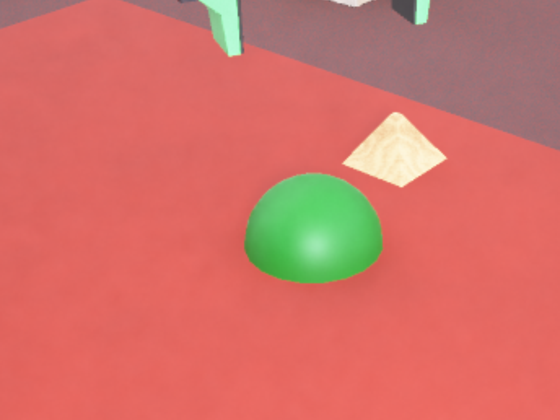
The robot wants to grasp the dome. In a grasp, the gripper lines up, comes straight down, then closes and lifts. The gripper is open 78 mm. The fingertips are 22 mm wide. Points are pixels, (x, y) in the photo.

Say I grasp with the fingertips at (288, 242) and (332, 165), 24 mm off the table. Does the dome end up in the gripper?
No
